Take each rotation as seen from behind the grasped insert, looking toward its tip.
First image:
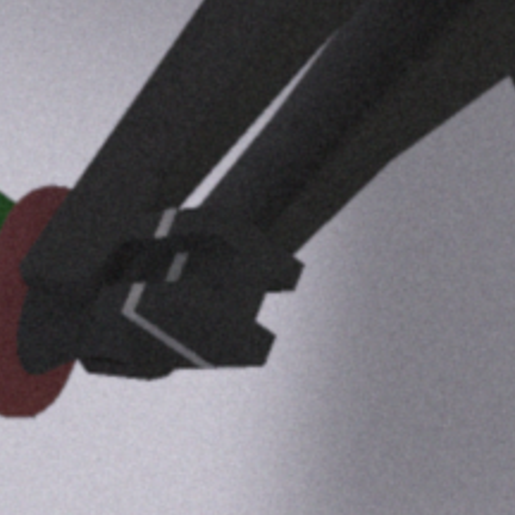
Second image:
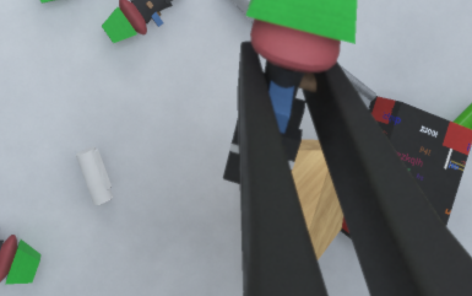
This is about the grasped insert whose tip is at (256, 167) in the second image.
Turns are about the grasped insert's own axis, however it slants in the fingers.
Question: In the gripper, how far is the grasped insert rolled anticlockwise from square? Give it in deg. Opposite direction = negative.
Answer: -18
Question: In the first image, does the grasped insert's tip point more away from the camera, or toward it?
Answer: Toward
